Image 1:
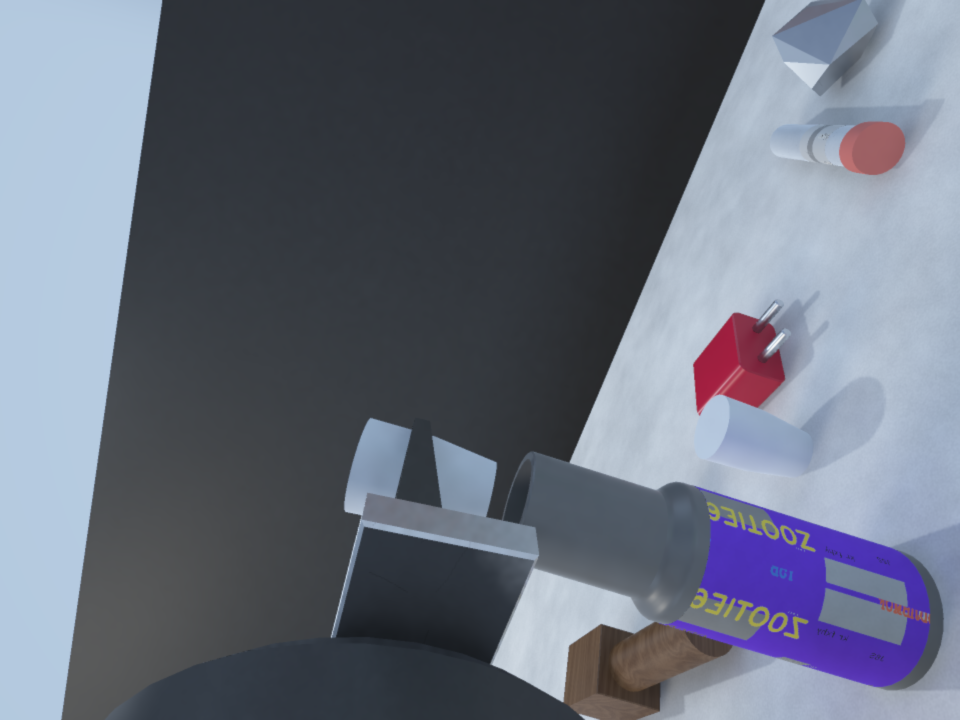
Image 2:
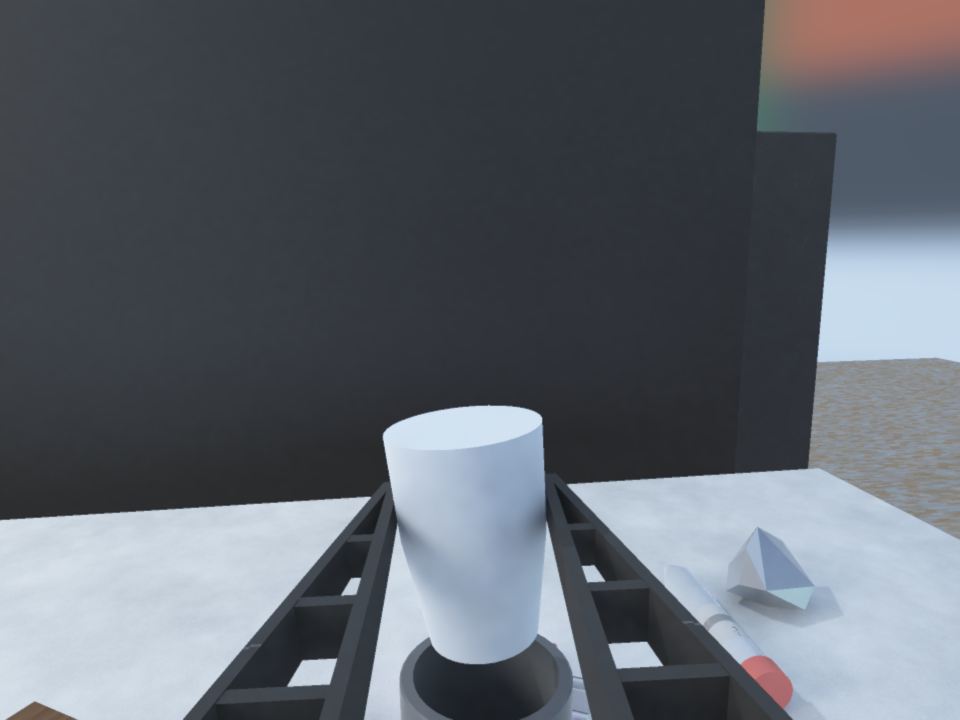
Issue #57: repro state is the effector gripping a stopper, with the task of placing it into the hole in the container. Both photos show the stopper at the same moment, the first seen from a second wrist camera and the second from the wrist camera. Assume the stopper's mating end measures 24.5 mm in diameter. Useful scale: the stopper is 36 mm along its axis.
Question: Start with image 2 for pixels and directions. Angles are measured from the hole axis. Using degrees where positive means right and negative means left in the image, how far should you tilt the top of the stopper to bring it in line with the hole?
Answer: 5°
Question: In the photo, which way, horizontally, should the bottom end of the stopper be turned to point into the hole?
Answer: Left
